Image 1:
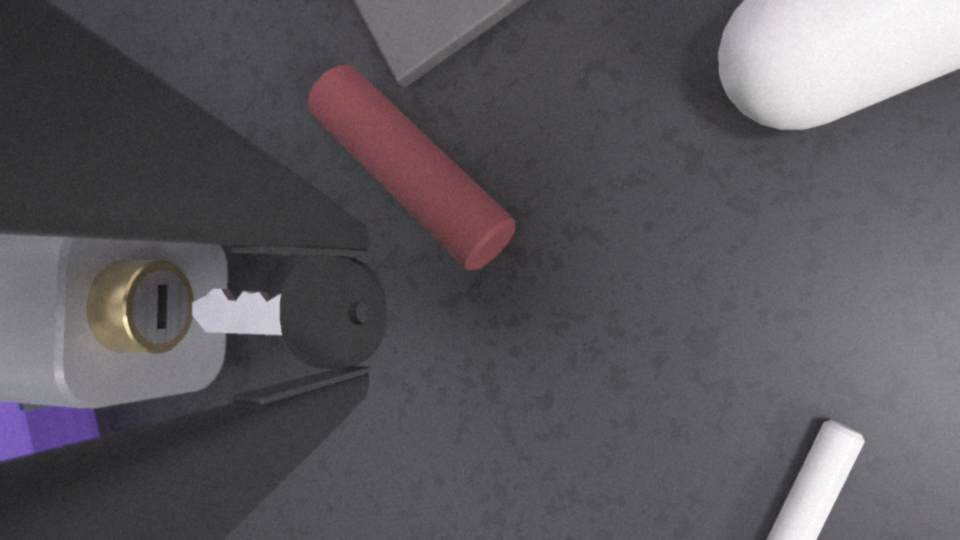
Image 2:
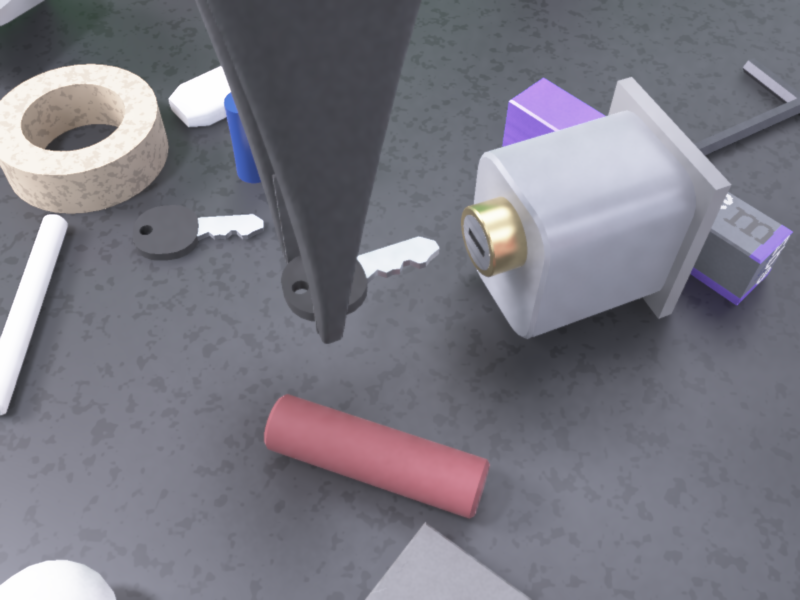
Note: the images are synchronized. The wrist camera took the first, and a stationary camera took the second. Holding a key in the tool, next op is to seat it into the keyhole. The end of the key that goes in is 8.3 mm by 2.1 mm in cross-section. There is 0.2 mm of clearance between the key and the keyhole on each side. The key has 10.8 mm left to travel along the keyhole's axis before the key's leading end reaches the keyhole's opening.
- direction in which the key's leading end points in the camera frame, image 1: [-0.95, 0.00, 0.32]
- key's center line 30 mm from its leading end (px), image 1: (338, 312)
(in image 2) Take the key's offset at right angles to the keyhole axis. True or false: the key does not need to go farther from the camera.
False
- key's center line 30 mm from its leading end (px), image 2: (319, 285)
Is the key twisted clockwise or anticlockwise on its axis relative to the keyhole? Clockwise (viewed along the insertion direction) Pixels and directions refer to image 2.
anticlockwise
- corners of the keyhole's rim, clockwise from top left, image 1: (158, 284), (167, 284), (166, 328), (156, 329)
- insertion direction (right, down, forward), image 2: [0.92, -0.31, 0.24]
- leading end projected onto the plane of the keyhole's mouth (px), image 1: (150, 307)
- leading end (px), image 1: (196, 308)
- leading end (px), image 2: (437, 247)
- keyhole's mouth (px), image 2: (476, 242)
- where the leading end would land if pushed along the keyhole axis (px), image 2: (477, 234)
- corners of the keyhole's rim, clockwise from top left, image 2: (469, 227), (485, 251), (484, 258), (468, 233)
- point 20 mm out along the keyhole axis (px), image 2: (402, 266)
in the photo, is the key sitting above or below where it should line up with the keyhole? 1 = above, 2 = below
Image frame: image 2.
1
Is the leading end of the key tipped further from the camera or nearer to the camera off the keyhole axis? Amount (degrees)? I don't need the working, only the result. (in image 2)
0.0°
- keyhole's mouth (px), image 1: (162, 306)
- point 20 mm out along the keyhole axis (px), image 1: (247, 308)
